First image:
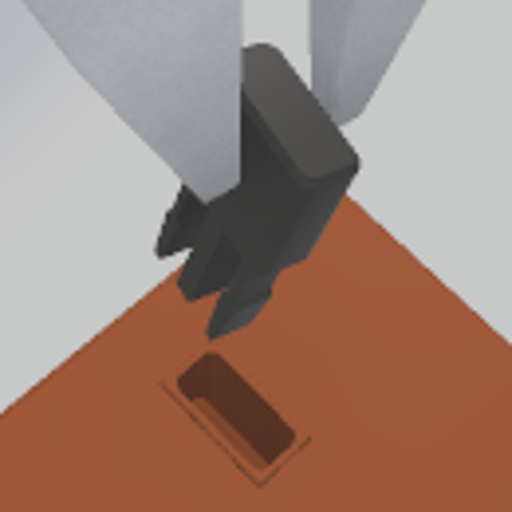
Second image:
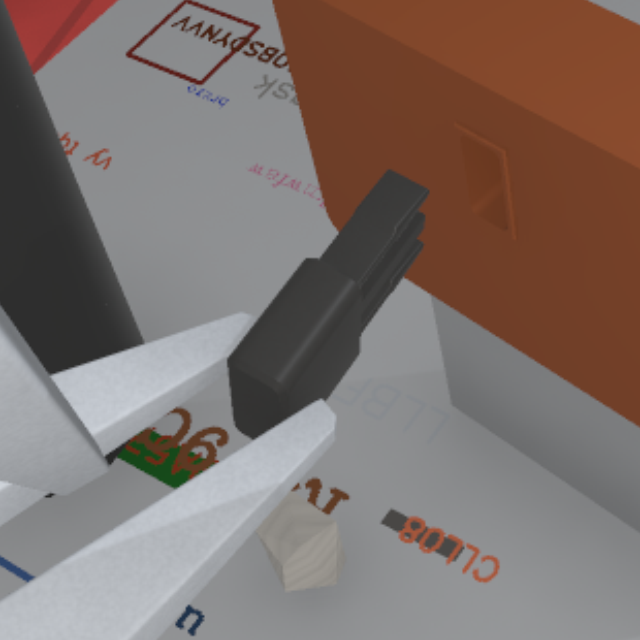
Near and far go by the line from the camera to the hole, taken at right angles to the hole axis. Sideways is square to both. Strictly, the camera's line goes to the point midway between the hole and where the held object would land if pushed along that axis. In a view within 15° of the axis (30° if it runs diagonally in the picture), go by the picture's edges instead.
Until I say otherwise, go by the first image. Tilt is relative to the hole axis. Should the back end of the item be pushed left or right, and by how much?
Left, 7.6°

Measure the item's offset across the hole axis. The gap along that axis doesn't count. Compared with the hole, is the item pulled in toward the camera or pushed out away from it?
Pushed out

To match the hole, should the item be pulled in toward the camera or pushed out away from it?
Pulled in

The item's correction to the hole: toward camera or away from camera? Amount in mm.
Toward camera, 9.7 mm.

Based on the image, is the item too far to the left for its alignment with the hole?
Yes

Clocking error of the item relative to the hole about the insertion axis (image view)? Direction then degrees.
CW 13.0 deg

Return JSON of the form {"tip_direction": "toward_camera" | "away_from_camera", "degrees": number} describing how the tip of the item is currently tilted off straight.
{"tip_direction": "toward_camera", "degrees": 9.1}

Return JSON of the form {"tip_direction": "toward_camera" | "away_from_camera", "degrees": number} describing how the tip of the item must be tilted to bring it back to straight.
{"tip_direction": "away_from_camera", "degrees": 9.1}

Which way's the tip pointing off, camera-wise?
Toward the camera.
